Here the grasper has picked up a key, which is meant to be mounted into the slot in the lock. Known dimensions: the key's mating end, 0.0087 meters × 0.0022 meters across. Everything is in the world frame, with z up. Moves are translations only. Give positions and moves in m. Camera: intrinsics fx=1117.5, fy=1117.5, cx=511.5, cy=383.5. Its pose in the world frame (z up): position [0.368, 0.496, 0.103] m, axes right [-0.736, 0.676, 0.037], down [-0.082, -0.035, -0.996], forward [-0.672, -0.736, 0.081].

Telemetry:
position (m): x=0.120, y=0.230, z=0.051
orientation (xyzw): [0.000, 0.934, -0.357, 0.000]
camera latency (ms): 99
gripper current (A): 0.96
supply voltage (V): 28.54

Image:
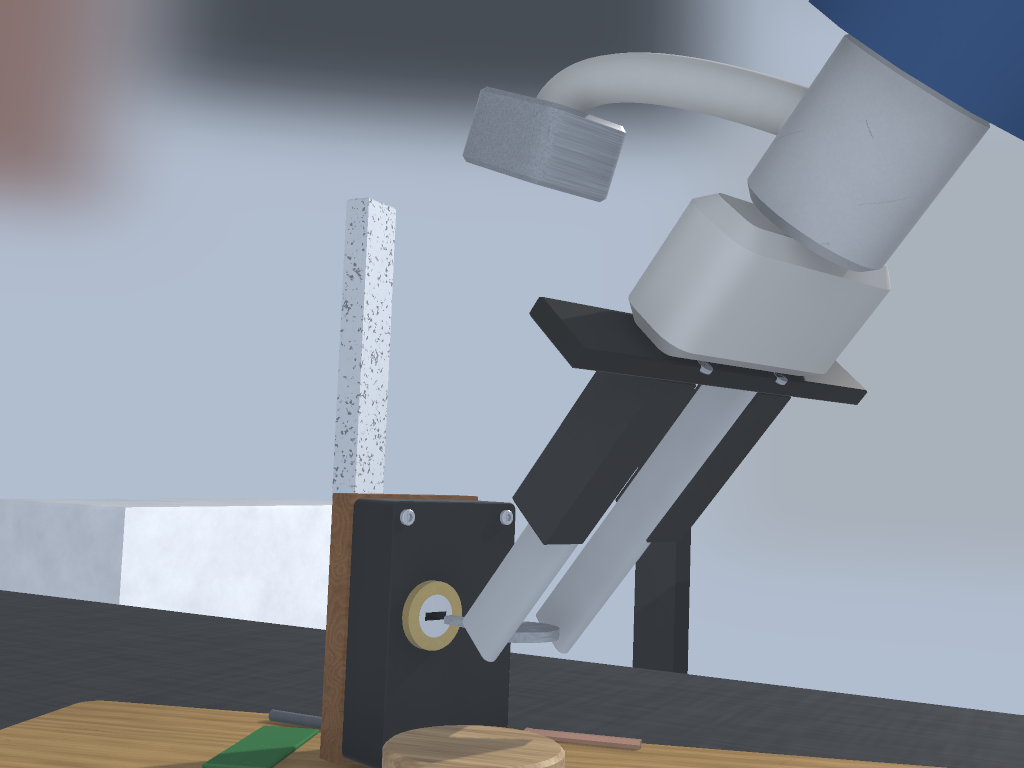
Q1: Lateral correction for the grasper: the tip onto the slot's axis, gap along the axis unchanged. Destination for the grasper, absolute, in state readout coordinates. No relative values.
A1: x=0.120, y=0.230, z=0.051
